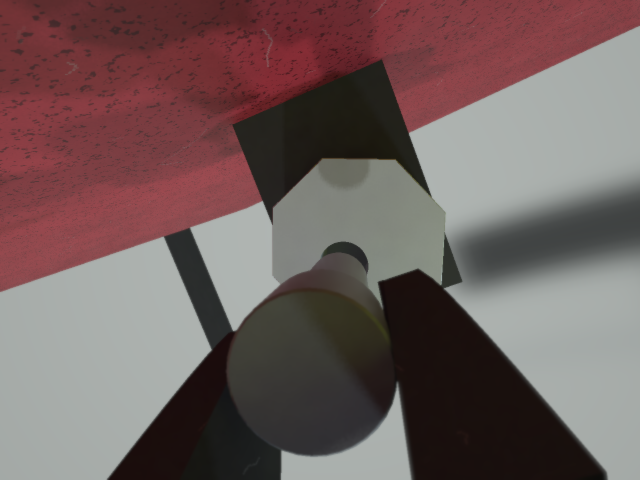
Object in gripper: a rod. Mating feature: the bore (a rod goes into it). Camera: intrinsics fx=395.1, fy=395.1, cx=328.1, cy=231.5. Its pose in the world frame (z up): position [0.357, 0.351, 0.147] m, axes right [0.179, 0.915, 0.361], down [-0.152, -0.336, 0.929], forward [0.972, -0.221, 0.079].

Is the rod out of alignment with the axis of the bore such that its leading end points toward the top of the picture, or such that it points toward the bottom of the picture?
Down

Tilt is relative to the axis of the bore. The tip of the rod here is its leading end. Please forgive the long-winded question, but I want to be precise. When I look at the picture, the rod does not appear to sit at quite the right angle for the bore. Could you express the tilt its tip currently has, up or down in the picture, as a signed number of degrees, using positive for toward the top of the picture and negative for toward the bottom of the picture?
-5°

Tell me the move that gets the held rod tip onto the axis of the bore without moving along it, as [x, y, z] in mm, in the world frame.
[0.0, -0.2, -0.1]

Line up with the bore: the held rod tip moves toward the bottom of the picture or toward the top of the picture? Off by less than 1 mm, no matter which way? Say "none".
none

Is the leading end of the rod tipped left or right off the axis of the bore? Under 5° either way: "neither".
neither

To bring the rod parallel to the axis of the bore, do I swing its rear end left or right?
Left

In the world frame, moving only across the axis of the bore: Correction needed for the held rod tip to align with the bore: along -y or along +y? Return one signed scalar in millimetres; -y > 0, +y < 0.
0.2

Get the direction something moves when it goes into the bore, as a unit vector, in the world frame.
[1.00, -0.07, 0.00]
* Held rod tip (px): (338, 281)
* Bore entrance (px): (343, 266)
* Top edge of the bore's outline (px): (343, 241)
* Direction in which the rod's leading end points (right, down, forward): [0.08, -0.05, 1.00]

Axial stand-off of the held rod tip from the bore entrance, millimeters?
Can't tell exactly when looking along the axis: roughly 15 to 32 mm. A side view would settle it.
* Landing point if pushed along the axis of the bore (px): (343, 266)
